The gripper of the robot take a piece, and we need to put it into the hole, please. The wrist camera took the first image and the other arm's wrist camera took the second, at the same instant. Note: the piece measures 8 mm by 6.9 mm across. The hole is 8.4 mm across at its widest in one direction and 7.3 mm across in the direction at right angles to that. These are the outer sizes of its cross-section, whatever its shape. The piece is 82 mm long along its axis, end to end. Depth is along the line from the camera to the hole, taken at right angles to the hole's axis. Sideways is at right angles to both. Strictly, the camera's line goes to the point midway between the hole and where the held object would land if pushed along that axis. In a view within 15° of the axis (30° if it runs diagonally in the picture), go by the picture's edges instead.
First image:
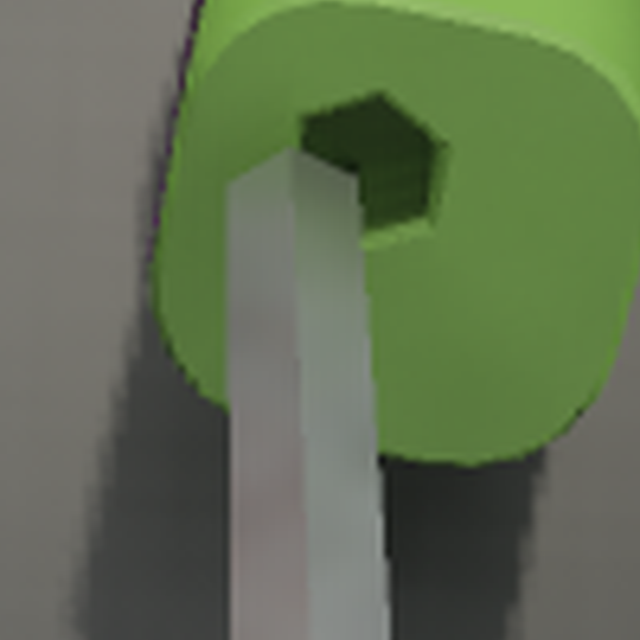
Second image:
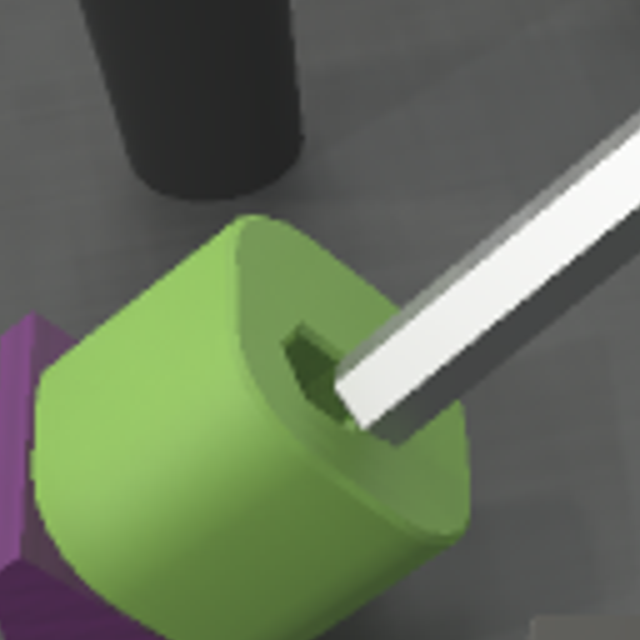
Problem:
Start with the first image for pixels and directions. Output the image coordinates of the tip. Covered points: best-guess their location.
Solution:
(293, 211)

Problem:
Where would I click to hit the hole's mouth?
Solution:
(365, 173)

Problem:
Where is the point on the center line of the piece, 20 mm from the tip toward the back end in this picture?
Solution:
(301, 405)

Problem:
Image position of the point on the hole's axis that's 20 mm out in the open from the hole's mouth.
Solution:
(340, 357)

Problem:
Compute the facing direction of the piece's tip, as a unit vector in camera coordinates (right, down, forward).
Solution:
[-0.03, -0.64, 0.77]

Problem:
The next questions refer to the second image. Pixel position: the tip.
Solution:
(364, 407)

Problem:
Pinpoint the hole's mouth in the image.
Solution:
(326, 376)

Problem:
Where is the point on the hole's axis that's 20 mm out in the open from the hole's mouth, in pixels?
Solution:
(520, 234)

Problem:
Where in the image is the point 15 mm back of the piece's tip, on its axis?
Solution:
(508, 290)

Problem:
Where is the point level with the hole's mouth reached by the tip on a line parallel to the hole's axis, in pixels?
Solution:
(346, 420)

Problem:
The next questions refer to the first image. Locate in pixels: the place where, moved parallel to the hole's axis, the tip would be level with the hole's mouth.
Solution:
(296, 195)

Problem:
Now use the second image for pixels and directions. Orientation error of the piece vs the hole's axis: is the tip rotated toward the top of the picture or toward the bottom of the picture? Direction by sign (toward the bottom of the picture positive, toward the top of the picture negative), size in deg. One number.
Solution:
3

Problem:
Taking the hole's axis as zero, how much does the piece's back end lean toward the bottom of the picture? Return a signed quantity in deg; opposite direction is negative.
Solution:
-3

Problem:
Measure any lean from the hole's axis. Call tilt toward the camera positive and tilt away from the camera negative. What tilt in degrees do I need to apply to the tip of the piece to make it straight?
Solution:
-4°

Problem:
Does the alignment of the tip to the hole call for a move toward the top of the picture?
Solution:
Yes

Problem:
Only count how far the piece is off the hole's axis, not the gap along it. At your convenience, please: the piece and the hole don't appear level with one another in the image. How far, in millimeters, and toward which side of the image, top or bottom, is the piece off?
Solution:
Toward the bottom, 4 mm

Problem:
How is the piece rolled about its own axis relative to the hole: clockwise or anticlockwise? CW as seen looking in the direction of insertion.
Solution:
Anticlockwise

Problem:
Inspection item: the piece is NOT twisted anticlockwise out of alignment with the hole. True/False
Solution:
False

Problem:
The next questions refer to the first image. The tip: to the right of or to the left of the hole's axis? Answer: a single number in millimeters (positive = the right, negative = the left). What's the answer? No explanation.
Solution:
-3

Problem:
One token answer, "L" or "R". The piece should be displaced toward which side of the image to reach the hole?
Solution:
R

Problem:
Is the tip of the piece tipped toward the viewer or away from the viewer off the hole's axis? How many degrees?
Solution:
0°
